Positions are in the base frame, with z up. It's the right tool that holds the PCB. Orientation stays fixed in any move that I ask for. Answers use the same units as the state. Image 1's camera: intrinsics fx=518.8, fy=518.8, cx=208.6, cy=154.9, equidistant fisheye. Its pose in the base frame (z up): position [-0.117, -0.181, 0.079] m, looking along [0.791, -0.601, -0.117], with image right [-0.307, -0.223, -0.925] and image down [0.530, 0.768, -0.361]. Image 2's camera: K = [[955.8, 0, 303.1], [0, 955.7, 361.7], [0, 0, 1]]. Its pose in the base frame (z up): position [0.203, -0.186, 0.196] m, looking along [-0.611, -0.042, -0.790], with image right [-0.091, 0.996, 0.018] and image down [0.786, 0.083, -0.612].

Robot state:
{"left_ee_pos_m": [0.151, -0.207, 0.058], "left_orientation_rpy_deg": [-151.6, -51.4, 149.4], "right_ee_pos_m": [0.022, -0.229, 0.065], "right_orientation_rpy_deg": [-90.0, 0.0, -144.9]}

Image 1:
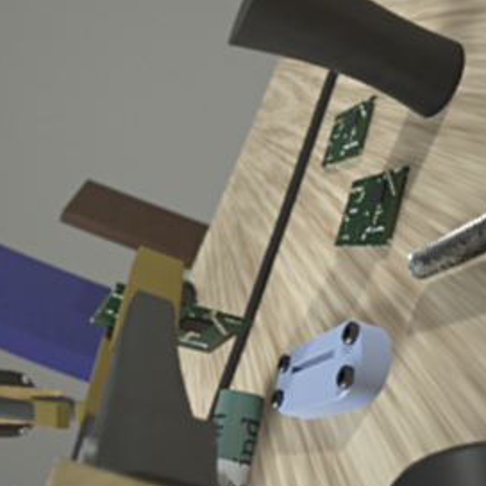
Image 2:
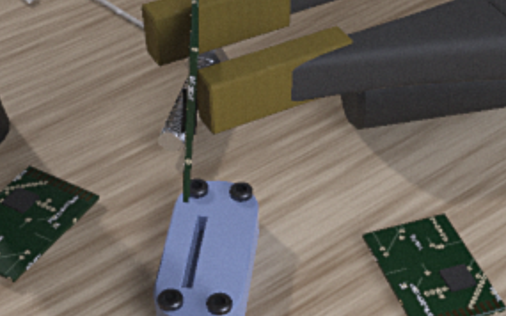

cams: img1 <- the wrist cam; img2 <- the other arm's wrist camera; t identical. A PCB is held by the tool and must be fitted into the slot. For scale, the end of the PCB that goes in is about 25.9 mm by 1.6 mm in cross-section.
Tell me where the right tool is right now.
[0.022, -0.229, 0.065]
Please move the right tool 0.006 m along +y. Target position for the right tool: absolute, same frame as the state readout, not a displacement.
[0.022, -0.223, 0.065]
